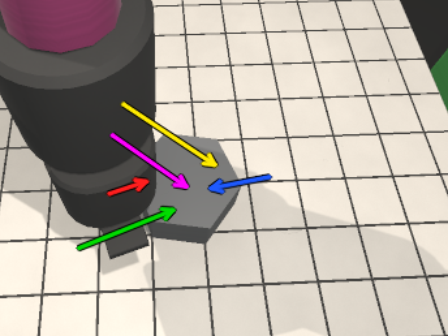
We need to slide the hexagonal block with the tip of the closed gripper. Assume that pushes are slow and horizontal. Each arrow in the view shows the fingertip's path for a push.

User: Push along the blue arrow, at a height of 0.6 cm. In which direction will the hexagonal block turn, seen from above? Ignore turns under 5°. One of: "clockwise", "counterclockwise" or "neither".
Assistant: neither
